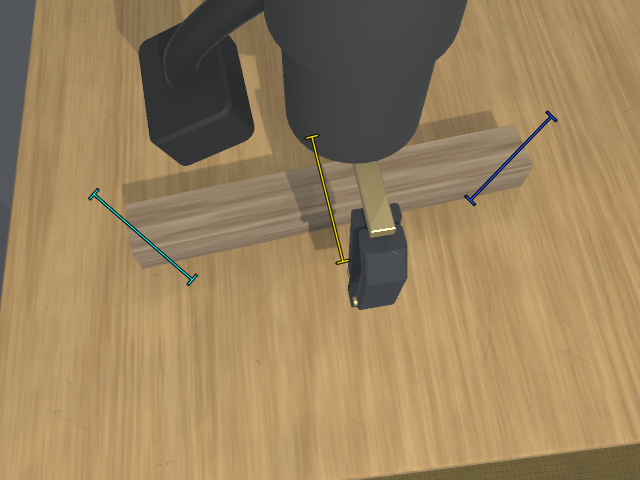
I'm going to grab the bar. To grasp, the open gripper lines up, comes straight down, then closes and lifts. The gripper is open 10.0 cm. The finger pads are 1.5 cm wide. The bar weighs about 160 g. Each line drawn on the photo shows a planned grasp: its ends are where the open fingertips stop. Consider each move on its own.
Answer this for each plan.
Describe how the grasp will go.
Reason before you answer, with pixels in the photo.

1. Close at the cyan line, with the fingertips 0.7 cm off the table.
Open fingertips: (93, 194) and (192, 279)
Way in: clear.
The fingers overlap it by 2.1 cm from their tips.
They meet a corner or a slope.
That's too steep for friction to hold.
Answer: It slips out as the fingers close.

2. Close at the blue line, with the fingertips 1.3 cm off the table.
Open fingertips: (470, 200) and (551, 116)
Way in: clear.
The fingers overlap it by 1.4 cm from their tips.
They meet a corner or a slope.
That's too steep for friction to hold.
Answer: It slips out as the fingers close.
